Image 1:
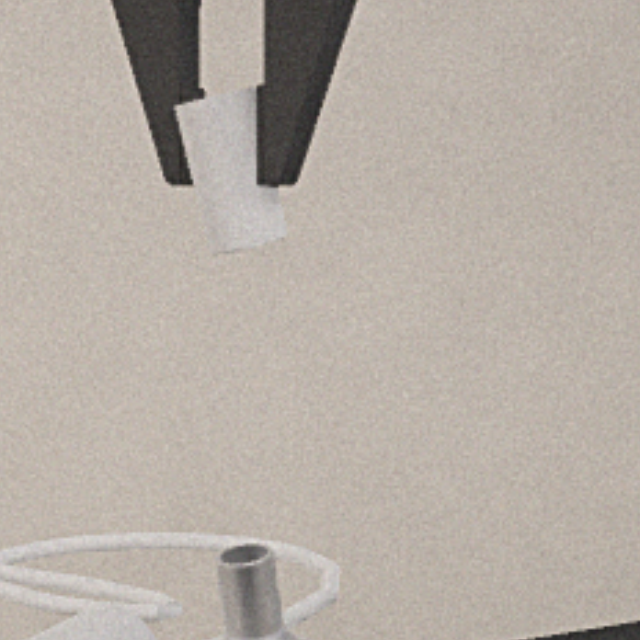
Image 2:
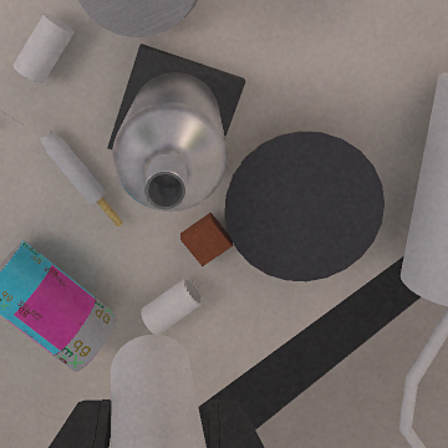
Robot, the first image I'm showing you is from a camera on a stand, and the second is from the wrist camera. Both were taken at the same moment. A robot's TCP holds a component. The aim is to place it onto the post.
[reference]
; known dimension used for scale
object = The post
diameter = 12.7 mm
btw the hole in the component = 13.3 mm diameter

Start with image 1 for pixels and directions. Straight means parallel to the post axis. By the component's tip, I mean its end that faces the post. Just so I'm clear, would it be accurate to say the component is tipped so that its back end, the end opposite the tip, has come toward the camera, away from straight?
No

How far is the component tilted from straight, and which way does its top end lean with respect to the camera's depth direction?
6 degrees, top end away from the camera

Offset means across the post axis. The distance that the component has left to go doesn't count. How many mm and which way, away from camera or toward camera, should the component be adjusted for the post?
10.9 mm toward the camera.

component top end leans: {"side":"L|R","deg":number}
{"side":"L","deg":5}
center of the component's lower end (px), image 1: (249, 245)
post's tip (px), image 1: (243, 554)
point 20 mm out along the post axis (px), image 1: (230, 462)
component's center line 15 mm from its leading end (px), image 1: (231, 166)
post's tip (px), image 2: (165, 190)
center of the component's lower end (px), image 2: (150, 367)
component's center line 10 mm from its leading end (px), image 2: (154, 404)
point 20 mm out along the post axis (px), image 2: (161, 218)
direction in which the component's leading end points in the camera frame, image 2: [-0.15, -0.25, 0.96]
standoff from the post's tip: 60.0 mm
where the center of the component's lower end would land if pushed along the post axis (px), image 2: (165, 235)
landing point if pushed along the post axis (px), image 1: (287, 529)
